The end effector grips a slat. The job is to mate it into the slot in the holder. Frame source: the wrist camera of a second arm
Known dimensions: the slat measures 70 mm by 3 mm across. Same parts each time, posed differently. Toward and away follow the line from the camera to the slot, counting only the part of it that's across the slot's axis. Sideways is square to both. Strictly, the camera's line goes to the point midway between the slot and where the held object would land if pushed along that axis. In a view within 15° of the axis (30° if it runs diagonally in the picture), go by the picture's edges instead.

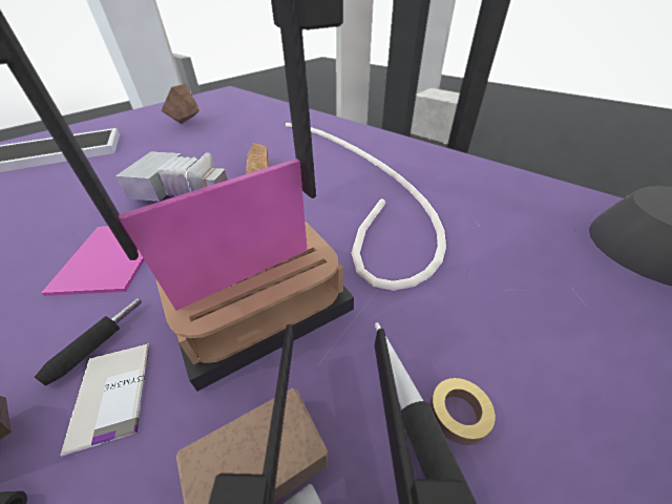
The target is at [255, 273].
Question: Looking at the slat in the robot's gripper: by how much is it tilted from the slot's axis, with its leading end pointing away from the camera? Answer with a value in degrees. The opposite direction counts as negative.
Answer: 3
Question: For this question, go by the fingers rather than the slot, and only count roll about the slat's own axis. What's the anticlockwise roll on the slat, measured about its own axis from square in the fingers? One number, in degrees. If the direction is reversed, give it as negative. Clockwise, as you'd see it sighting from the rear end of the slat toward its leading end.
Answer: 2
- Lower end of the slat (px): [246, 276]

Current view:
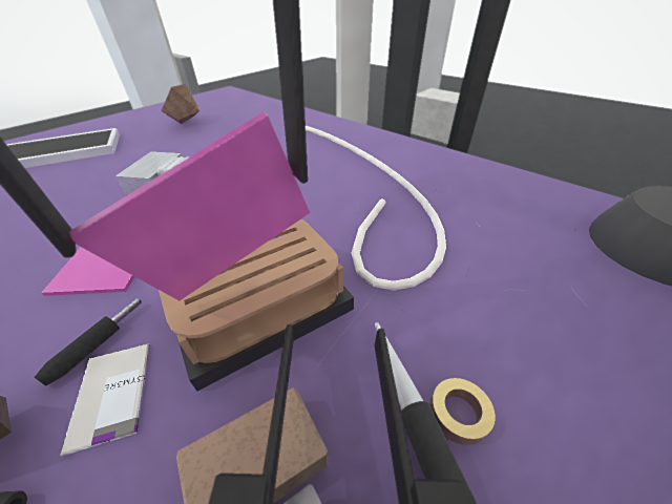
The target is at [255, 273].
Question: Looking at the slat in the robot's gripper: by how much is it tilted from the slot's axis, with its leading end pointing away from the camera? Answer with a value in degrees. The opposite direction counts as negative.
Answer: 14
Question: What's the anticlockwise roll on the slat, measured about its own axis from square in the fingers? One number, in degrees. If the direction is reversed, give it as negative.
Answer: 2
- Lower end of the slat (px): [245, 253]

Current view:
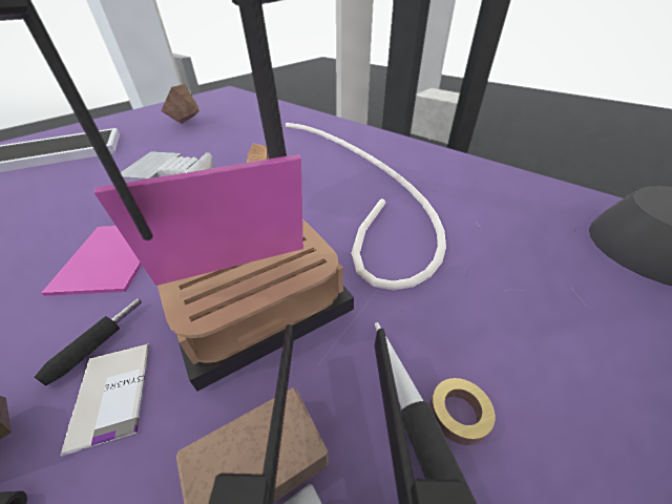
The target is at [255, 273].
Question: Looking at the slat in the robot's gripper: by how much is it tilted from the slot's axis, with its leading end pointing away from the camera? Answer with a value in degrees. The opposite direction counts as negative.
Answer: 9
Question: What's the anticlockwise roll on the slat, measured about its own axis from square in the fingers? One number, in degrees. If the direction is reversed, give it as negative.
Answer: -16
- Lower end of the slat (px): [233, 264]

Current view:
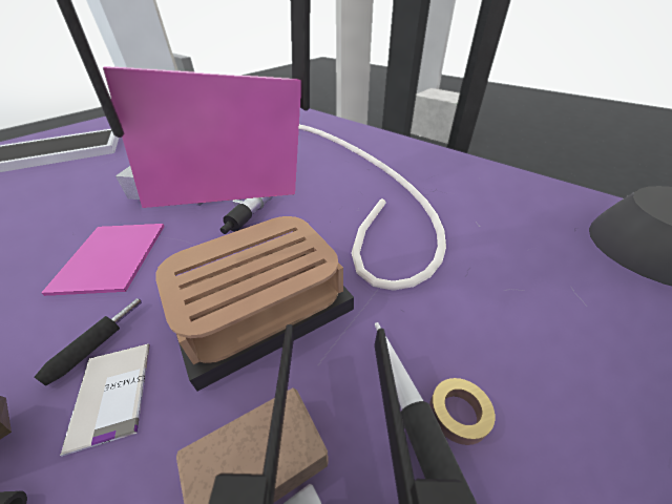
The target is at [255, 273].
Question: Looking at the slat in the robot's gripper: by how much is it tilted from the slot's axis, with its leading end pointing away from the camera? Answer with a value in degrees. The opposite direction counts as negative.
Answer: -2
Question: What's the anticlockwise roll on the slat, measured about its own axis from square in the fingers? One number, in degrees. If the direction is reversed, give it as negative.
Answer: -7
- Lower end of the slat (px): [225, 199]

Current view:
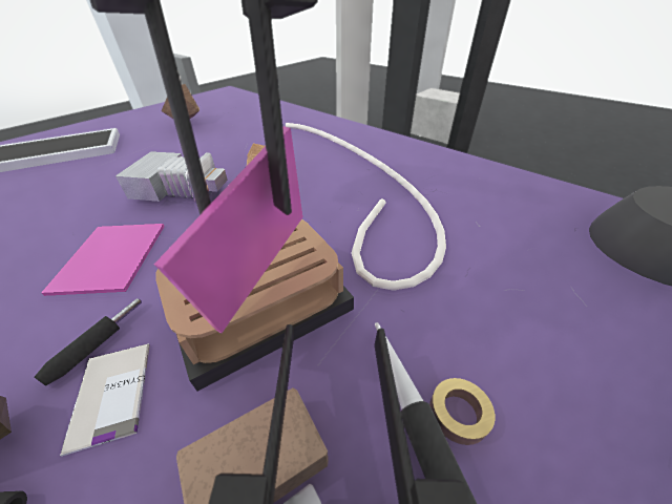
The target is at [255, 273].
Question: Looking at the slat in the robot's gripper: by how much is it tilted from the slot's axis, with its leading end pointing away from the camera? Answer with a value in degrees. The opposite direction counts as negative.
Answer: 14
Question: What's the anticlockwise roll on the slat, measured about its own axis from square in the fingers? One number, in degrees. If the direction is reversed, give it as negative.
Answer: 34
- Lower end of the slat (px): [264, 267]

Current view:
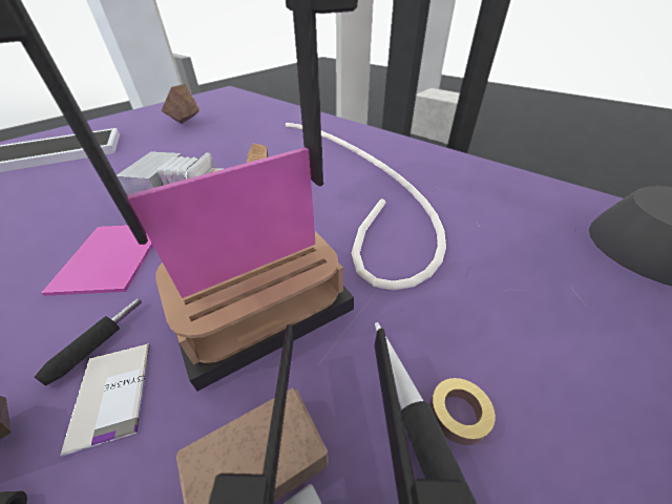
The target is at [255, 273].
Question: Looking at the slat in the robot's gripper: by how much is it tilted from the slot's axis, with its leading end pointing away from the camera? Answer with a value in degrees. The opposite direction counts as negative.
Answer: 0
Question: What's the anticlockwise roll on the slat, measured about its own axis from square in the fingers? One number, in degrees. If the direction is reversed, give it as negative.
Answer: 0
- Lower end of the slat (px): [253, 267]

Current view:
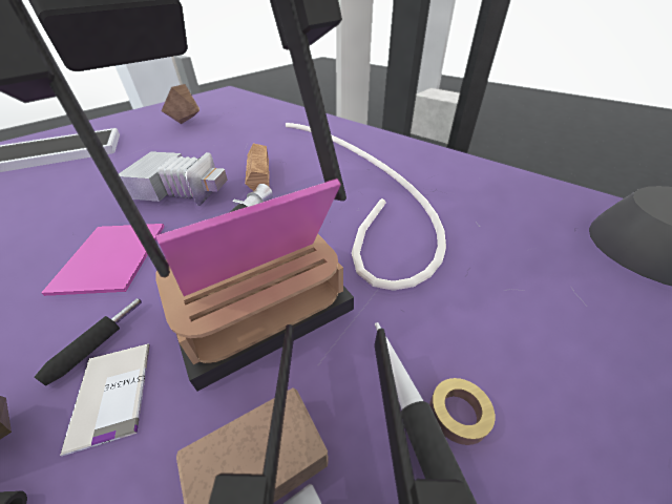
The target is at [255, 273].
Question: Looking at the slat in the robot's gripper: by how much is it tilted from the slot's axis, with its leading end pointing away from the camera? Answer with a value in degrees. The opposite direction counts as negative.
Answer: 26
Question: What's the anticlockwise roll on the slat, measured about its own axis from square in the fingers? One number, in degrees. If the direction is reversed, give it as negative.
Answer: -1
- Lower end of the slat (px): [253, 265]
